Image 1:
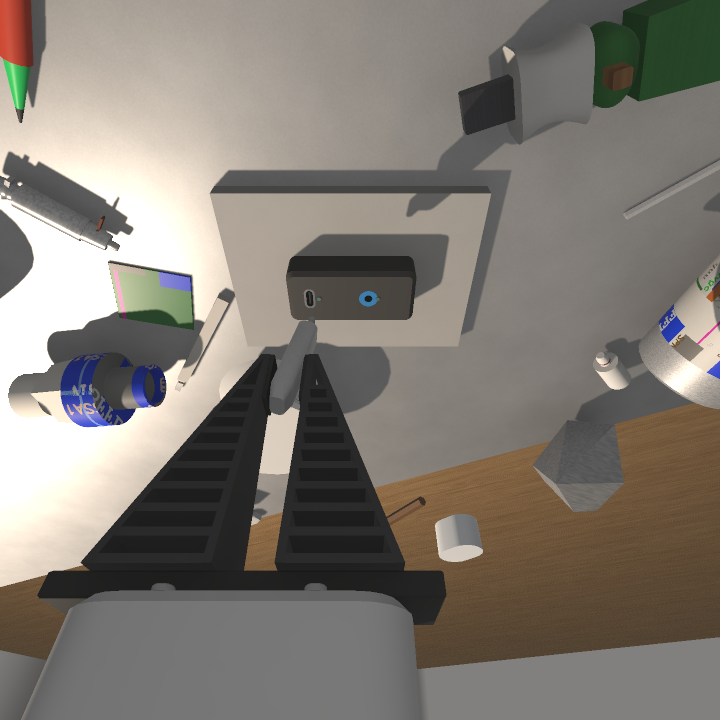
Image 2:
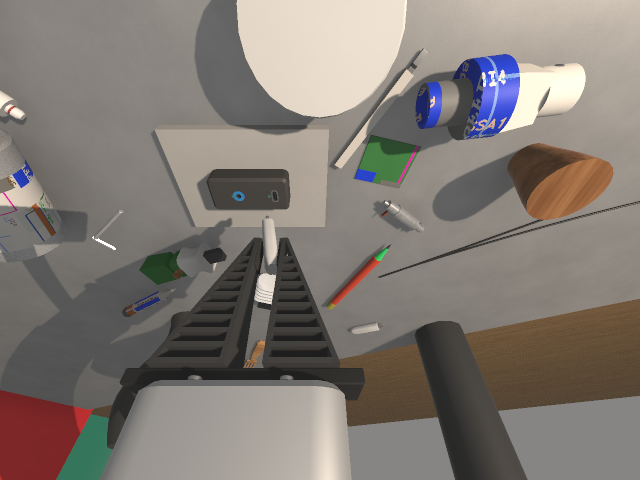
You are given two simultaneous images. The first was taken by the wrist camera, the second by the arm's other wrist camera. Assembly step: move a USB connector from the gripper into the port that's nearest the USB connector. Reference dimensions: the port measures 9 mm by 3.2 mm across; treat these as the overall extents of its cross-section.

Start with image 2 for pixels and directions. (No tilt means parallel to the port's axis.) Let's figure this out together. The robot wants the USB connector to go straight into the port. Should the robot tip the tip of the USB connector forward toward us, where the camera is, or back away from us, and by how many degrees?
Forward toward us, 3 degrees.
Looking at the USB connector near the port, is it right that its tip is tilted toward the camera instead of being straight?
No
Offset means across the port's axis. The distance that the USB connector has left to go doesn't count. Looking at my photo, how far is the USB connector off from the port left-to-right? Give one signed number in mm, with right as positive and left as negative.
-2.2 mm
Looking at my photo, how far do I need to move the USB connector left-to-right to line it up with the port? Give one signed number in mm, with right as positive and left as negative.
+2.2 mm
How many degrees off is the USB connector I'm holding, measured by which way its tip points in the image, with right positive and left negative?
-10°
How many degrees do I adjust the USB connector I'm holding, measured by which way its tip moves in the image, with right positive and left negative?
10°
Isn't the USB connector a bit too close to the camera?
No
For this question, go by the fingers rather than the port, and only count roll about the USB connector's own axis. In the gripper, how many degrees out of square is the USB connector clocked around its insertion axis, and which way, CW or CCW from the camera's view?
7° CW
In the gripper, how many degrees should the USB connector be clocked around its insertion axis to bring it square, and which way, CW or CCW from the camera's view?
7° CCW
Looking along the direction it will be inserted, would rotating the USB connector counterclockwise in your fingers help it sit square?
Yes
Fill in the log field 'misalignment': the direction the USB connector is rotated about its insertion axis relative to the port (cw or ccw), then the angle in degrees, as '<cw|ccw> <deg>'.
cw 7
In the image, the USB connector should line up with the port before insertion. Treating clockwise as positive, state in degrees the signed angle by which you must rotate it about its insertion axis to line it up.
-7°
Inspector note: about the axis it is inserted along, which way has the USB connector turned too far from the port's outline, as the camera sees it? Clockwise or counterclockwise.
clockwise
